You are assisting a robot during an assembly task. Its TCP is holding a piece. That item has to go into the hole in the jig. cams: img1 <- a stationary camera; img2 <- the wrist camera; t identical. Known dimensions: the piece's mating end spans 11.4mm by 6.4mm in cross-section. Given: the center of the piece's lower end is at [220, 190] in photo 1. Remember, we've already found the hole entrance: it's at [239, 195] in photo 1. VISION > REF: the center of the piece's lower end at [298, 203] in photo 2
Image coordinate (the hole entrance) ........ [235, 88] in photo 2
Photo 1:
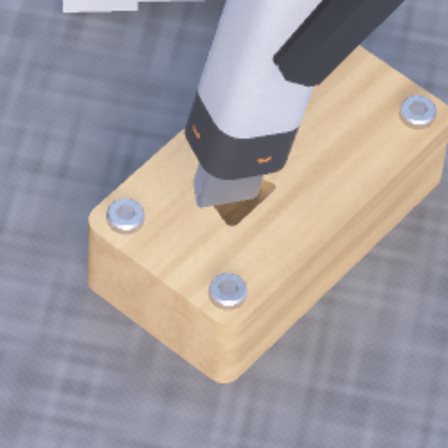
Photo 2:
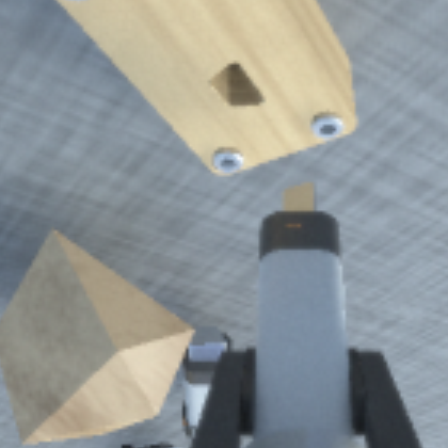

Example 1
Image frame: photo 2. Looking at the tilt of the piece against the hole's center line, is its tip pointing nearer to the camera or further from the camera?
Further
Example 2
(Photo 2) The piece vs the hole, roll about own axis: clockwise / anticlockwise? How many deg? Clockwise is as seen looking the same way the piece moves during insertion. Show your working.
Across its tip, its midline runs from [282, 203] to [314, 203]
Matched to the hole, that would run from [284, 209] to [313, 198]
So it's rolled about 26° clockwise
Answer: Clockwise, 26 degrees
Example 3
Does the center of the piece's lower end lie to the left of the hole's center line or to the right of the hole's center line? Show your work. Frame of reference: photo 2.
Tip at [298, 203], hole at [235, 88]
Gap along the axis ≈ 20.9 mm
Pushed straight in, it lands at [293, 121]
Its miss has a component of 56.5 px to the right
Scale that way ≈ 5.0 px/mm
Offset = 56.5 / 5.0 = 11.3 mm
Answer: Right
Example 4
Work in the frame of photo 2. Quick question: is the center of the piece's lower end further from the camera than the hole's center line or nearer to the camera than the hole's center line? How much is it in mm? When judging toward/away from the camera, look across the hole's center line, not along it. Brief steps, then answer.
Photo 2: tip at [298, 203], hole at [235, 88]
Photo 1: tip at [220, 190], hole at [239, 195]
Let g be the gap along the axis, d the offset away from photo 2's camera, and s the offset to the right in photo 2
s ≈ 11.3 mm
In photo 2 it looks 21.7 mm out along the axis: 0.72 g + 0.7 d - 0.03 s = 21.7
In photo 1 it looks 0.6 mm out along the axis: 0.6 g - 0.39 d - 0.7 s = 0.6
Solving: g = 20.8 mm, d = 10.1 mm
Answer: Further, 10.1 mm
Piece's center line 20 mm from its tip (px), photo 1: [248, 106]
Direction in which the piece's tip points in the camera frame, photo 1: [-0.23, 0.71, 0.67]
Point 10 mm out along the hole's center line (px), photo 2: [236, 127]
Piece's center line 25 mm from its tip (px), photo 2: [300, 300]
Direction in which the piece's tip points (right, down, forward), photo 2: [0.00, -0.70, 0.71]
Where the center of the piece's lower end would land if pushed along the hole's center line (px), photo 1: [213, 262]
